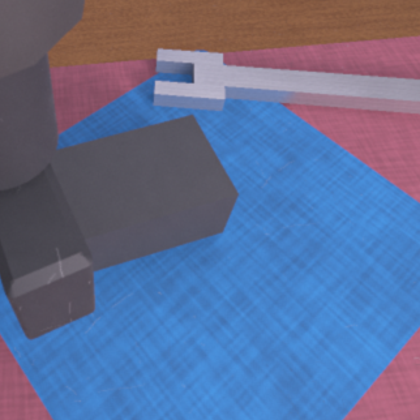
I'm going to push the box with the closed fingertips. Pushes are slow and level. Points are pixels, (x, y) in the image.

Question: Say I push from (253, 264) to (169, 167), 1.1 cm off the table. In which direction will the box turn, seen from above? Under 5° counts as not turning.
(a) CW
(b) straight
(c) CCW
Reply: c
